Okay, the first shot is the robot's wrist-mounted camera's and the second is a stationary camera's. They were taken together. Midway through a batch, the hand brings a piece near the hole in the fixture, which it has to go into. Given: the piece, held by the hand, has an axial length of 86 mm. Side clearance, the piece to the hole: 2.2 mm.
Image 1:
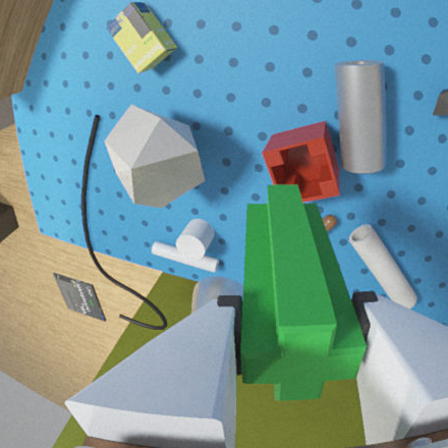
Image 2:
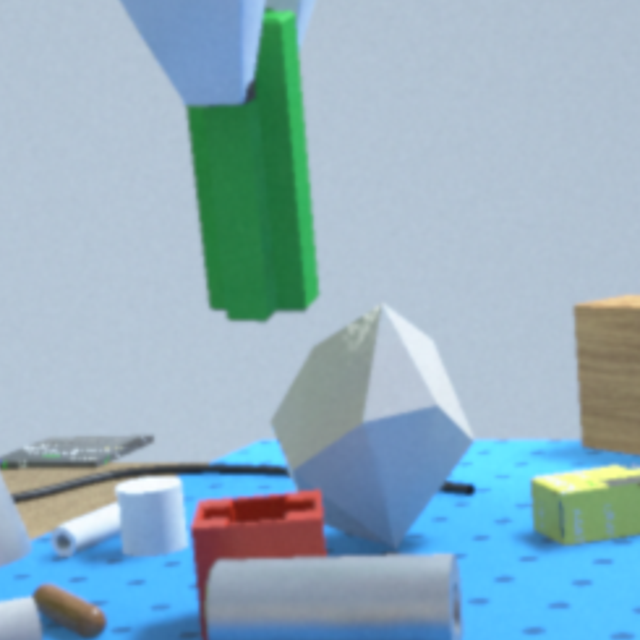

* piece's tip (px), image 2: (264, 305)
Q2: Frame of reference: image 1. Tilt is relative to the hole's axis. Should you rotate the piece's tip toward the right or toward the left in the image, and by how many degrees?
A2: Toward the right, 12°
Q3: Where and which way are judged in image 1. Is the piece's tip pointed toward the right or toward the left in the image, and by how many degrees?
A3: Toward the left, 12°
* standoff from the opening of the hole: 6.31 cm
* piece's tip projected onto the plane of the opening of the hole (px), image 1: (297, 162)
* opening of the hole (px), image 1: (301, 174)
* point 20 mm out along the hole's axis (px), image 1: (297, 188)
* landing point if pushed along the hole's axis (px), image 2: (283, 506)
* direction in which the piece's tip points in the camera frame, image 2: [0.12, 0.91, 0.40]
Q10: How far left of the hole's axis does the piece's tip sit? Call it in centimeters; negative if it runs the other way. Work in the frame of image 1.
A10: 0.45
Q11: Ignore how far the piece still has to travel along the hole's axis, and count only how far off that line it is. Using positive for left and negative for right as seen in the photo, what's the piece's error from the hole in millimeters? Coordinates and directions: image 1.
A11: +4.5 mm
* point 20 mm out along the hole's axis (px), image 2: (251, 446)
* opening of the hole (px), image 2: (257, 508)
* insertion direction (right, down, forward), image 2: [0.11, 0.98, 0.17]
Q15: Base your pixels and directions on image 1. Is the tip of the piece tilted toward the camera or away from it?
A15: away
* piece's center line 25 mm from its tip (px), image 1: (285, 244)
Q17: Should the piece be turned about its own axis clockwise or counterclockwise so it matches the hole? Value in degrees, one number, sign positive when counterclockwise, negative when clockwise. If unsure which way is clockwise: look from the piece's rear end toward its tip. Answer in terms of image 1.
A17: 19
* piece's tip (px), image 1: (281, 215)
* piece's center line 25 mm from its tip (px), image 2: (256, 226)
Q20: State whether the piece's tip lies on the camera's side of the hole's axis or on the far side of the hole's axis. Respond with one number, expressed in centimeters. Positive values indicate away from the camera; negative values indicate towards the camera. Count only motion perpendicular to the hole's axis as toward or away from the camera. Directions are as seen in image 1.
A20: -0.67
